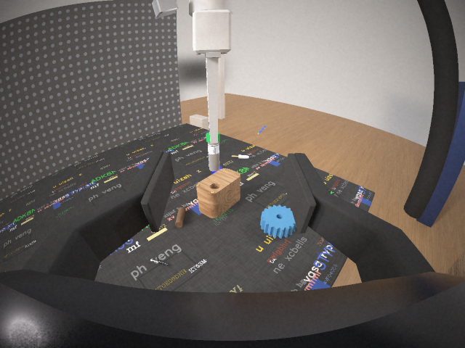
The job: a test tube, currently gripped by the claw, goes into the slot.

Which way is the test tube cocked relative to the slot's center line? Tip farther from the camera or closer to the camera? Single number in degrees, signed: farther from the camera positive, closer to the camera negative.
-4.6
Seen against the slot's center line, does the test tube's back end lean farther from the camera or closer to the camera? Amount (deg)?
farther, 4.6°
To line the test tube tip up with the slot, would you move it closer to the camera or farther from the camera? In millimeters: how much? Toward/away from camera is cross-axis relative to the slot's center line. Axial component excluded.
Can't tell exactly from this view: somewhere between 12.0 mm closer and 1.0 mm farther. A closer look or another angle would help.
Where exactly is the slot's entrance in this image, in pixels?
(215, 185)
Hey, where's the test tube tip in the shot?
(214, 169)
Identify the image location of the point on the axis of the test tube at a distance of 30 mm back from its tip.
(213, 150)
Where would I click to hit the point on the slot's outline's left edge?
(210, 185)
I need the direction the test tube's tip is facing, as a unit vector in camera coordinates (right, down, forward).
[0.01, 0.89, 0.46]
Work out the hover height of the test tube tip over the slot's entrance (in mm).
28.3 mm
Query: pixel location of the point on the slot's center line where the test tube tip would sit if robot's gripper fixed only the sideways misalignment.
(214, 169)
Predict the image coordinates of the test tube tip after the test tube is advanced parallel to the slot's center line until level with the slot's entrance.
(215, 185)
